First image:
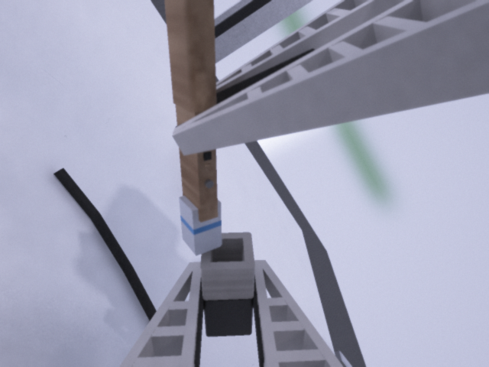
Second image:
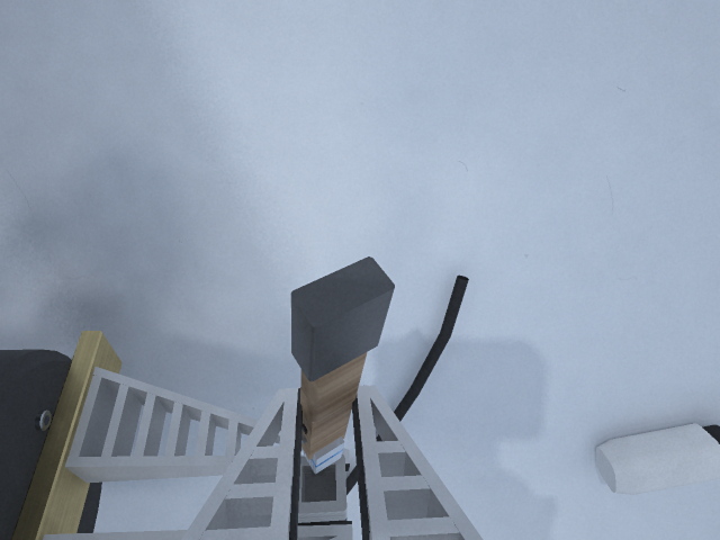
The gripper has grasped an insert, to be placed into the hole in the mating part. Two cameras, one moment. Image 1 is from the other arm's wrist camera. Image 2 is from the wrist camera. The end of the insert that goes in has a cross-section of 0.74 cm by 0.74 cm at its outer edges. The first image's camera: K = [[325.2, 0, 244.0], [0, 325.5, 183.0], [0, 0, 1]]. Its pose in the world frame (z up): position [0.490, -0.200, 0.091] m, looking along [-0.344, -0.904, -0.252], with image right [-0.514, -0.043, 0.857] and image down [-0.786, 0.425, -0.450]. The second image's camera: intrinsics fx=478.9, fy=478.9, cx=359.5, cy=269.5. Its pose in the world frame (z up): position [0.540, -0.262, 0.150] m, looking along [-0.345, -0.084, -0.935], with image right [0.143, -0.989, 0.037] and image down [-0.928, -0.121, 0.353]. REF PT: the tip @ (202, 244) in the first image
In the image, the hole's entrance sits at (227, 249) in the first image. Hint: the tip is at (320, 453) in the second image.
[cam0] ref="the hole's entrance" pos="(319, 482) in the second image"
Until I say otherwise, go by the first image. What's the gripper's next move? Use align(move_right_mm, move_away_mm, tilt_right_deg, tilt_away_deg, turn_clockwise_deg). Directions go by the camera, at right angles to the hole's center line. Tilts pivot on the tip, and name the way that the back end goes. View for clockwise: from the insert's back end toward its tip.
align(6.4, -0.8, -1, -5, 30)

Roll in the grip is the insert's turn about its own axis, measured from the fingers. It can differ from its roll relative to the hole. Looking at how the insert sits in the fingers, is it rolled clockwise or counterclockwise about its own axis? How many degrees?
counterclockwise, 30°
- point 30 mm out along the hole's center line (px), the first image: (225, 143)
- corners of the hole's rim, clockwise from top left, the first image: (211, 239), (242, 238), (244, 261), (210, 262)
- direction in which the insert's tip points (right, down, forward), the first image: [-0.01, 0.89, 0.45]
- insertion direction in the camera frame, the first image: [-0.01, 0.85, 0.53]
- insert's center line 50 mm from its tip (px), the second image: (333, 364)
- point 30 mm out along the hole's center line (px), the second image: (311, 443)
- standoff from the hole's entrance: 1.7 mm
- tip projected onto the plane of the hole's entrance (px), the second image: (320, 455)
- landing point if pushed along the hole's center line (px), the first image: (202, 249)
